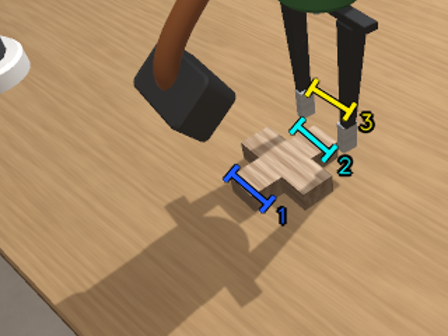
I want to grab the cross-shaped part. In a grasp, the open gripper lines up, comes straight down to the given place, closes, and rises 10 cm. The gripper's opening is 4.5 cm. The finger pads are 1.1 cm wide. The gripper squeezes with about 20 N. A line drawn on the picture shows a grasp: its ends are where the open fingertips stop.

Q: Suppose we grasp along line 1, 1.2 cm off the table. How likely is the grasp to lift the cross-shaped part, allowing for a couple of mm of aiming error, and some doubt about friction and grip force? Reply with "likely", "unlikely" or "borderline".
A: likely
